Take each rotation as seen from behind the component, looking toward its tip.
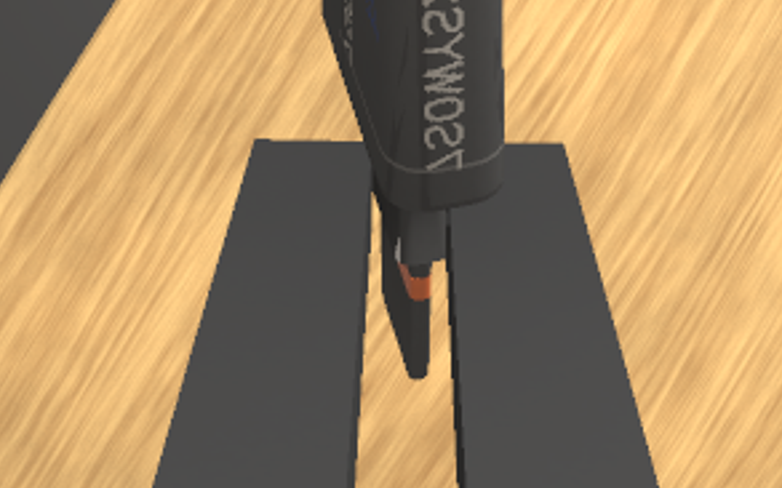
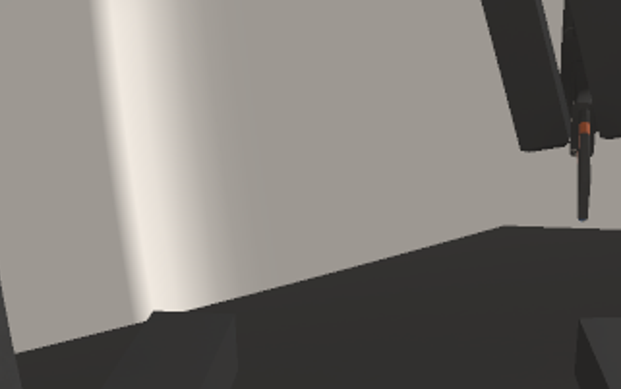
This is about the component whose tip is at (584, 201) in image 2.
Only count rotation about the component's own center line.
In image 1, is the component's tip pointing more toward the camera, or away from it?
Away

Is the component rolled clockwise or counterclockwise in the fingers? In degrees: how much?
Counterclockwise, 15 degrees
